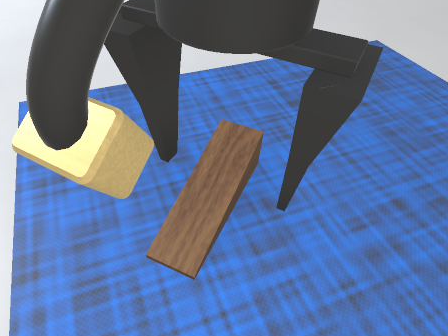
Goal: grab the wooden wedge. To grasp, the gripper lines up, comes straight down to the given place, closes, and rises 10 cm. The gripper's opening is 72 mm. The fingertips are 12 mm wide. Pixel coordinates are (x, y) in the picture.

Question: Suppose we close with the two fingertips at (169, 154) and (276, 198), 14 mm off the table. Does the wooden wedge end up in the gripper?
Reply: Yes
